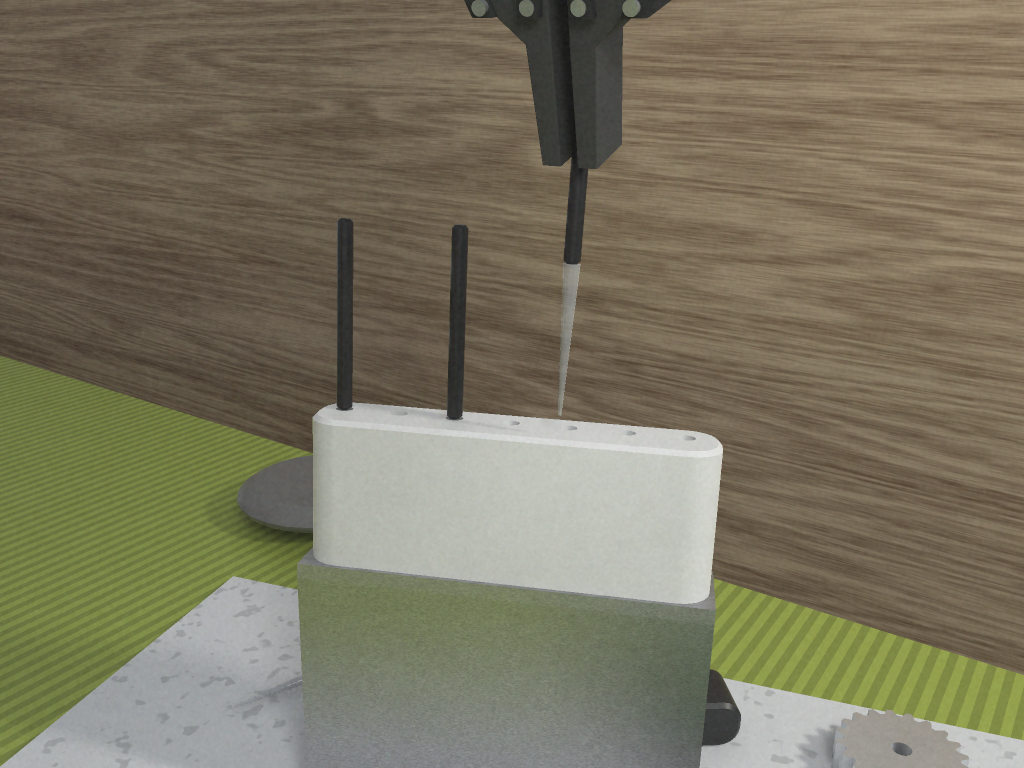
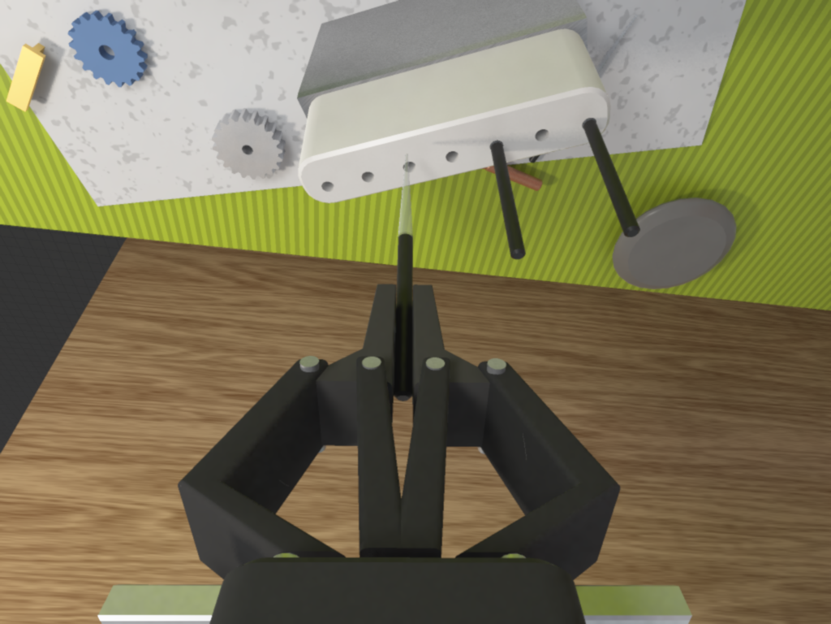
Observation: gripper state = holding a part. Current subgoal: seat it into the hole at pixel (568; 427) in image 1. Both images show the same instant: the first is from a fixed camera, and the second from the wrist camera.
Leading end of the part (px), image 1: (559, 415)
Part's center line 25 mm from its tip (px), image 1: (565, 340)
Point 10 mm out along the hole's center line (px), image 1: (570, 399)
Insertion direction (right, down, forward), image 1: [-0.04, 0.97, 0.23]
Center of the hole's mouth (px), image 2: (409, 167)
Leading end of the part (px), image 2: (406, 154)
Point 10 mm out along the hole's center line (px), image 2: (410, 181)
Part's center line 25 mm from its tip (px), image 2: (406, 193)
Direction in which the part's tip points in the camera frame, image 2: [0.00, -0.79, 0.61]
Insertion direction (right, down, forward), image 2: [-0.03, -0.79, 0.61]
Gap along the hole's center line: 7 mm
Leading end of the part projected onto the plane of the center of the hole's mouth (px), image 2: (406, 144)
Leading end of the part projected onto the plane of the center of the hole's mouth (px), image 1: (558, 436)
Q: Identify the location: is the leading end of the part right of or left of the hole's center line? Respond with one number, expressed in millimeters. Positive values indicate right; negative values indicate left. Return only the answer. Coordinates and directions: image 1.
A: -3
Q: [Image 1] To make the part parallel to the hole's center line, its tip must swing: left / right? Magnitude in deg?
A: 1.4° right
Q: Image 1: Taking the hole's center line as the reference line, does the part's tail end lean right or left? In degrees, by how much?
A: 1.4° right
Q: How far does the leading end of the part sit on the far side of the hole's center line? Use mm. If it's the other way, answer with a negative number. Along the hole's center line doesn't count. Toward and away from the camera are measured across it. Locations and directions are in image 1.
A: -12
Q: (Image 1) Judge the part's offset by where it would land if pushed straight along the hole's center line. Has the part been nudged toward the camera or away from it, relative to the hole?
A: Toward it
